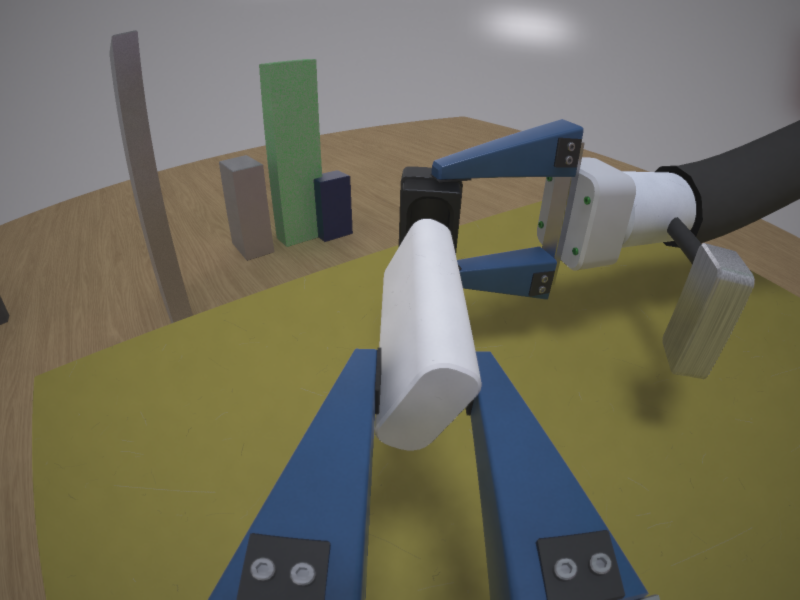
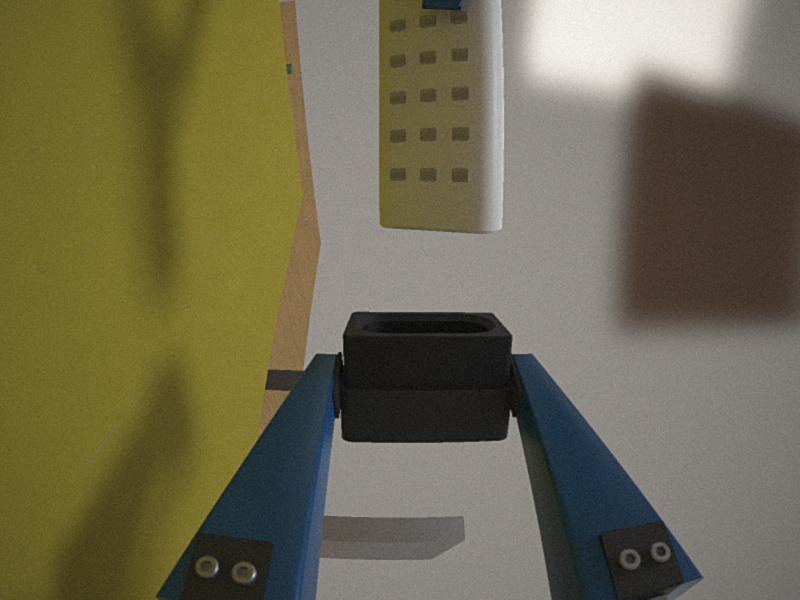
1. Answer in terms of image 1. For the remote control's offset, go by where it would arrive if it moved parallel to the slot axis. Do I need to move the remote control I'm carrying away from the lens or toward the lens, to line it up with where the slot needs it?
I need to move it away from the lens.

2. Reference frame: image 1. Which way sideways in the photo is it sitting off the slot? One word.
left

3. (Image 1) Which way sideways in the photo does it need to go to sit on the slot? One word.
right

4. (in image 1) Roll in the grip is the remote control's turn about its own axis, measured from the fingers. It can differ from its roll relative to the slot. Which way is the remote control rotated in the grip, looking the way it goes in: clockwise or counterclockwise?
clockwise

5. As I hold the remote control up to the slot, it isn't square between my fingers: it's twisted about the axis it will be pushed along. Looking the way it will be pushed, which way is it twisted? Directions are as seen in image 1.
Clockwise

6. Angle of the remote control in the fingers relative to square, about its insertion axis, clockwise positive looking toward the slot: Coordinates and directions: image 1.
+26°

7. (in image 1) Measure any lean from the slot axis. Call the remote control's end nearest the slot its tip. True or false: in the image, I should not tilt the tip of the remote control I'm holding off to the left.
True

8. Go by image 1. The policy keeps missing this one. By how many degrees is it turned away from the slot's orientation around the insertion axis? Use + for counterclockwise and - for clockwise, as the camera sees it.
-26°

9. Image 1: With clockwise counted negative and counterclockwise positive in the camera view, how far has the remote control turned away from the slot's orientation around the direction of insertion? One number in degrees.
-26°
